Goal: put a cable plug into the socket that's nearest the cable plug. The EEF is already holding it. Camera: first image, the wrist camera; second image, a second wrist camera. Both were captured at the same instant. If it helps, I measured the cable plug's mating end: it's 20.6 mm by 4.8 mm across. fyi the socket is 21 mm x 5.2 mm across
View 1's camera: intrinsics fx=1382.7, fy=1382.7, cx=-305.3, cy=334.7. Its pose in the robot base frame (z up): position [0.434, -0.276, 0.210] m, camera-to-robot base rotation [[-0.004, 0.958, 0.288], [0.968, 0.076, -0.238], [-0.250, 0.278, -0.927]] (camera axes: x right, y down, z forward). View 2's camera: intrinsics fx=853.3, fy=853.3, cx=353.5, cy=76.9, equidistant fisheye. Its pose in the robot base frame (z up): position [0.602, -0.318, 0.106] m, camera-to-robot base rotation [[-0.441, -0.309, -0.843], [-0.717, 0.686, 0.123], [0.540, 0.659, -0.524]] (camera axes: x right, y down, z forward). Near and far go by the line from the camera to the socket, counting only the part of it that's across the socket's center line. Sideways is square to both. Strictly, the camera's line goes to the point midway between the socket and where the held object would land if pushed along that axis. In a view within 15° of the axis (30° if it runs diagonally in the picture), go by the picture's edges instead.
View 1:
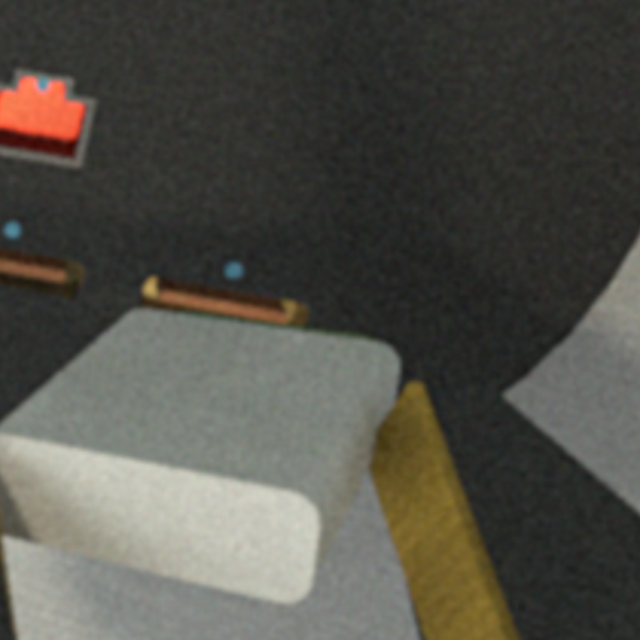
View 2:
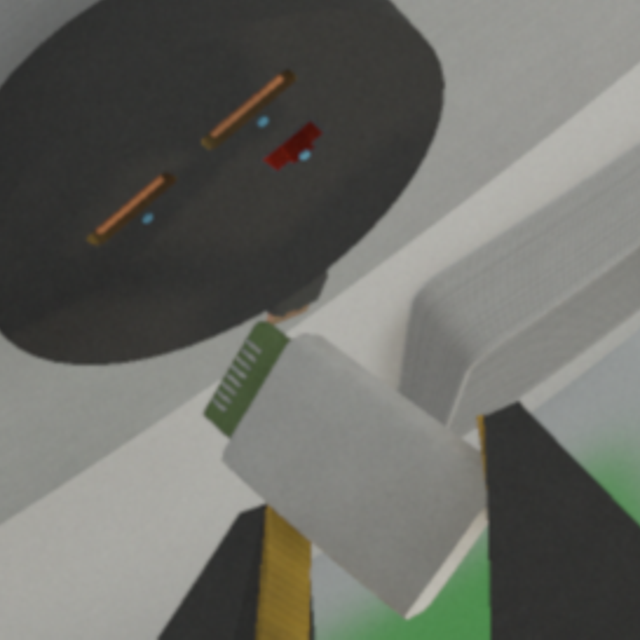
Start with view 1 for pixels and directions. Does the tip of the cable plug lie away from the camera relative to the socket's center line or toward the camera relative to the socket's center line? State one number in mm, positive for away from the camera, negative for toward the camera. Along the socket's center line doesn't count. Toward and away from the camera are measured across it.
-4.7
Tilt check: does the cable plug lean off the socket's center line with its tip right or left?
right
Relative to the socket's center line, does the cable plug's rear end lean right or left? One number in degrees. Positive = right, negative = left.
-17.6
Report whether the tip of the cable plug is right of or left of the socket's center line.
right
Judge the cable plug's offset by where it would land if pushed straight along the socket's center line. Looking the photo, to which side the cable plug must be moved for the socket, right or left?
Left
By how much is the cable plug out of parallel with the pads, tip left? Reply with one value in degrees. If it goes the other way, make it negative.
-33.4
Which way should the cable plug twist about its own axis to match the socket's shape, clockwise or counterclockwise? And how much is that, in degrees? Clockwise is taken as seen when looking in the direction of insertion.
clockwise, 8.3°
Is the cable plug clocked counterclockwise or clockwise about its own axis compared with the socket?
counterclockwise
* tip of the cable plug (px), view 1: (270, 342)
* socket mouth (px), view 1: (223, 308)
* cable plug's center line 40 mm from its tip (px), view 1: (168, 472)
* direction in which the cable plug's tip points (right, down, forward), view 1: [0.55, -0.27, 0.79]
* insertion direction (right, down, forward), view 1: [0.25, -0.28, 0.93]
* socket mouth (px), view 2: (131, 209)
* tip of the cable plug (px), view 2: (235, 369)
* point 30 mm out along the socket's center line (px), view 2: (205, 340)
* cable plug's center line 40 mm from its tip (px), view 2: (411, 512)
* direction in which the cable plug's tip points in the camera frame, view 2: [-0.73, -0.39, 0.57]
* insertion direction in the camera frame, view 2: [-0.54, -0.66, 0.52]
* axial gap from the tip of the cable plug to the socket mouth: 35.3 mm
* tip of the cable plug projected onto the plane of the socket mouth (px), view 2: (148, 218)
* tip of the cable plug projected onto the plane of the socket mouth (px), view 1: (234, 267)
